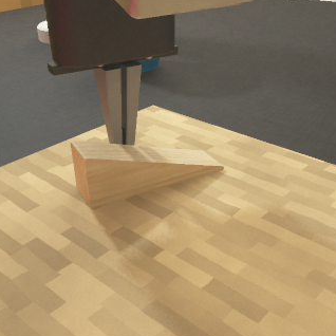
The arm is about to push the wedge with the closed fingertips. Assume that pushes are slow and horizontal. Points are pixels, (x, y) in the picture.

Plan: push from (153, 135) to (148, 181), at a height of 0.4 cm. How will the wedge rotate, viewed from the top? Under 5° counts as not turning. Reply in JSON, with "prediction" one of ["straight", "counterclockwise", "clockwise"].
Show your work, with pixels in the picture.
In the picture, it goes mostly down.
The center of mass is at (132, 168). Projected to the push's height, it's at (133, 178).
The push's line passes right of the center of mass.
Pushing down, right of the center of mass, turns it clockwise.
Answer: {"prediction": "clockwise"}
